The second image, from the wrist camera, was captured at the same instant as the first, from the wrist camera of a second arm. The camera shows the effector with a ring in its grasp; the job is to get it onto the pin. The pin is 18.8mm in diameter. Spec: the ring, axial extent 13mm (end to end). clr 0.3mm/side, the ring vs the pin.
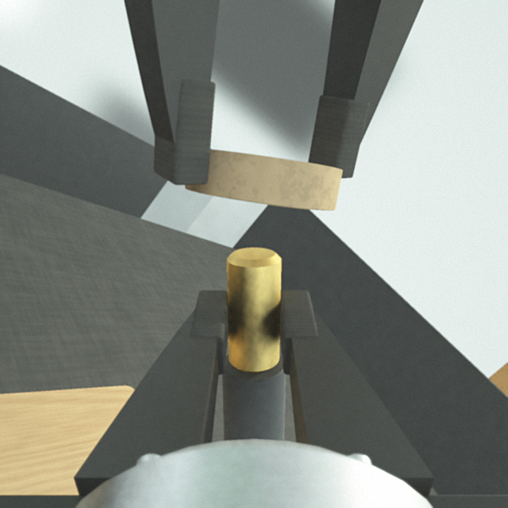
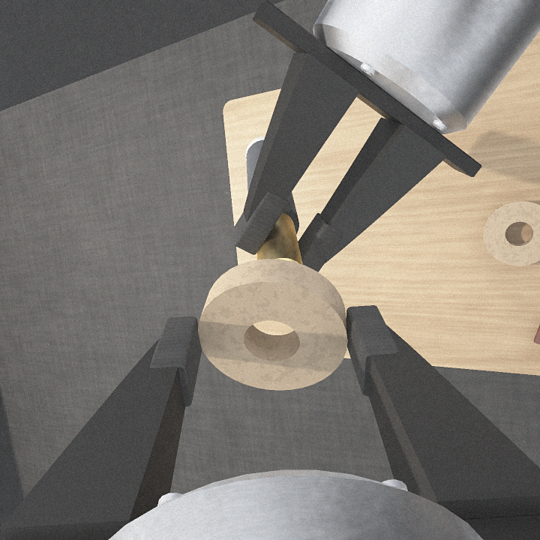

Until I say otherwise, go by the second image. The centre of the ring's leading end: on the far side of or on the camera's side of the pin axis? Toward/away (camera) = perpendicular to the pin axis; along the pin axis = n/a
Far side
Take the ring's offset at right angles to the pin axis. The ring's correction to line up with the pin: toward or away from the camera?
Toward
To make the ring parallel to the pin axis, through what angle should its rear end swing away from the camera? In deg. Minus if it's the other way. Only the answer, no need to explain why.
1
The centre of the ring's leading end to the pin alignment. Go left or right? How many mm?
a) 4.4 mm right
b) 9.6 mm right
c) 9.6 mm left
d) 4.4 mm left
a
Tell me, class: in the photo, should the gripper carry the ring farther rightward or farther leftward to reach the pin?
It should carry it farther rightward.
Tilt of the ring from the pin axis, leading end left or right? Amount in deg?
9° right
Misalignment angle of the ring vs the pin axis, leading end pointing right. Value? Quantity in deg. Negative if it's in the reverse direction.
9
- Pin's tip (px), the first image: (253, 253)
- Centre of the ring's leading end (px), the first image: (260, 198)
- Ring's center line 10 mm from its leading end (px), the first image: (264, 168)
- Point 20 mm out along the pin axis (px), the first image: (253, 194)
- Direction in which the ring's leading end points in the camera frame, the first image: [-0.14, 0.97, 0.19]
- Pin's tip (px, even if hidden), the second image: (282, 280)
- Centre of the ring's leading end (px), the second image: (275, 316)
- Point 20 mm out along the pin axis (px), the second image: (286, 314)
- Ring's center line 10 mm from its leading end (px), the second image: (272, 335)
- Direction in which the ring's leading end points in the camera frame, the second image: [0.10, -0.58, 0.81]
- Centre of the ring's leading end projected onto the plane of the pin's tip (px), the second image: (271, 285)
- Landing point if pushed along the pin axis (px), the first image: (260, 250)
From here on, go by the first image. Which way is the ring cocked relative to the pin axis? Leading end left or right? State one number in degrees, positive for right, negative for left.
-8
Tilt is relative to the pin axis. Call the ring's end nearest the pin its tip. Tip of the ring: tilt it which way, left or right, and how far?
8° to the right
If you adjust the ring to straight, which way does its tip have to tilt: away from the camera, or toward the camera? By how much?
Away from the camera, 5 degrees
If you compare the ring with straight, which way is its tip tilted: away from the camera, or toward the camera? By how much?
Toward the camera, 5 degrees
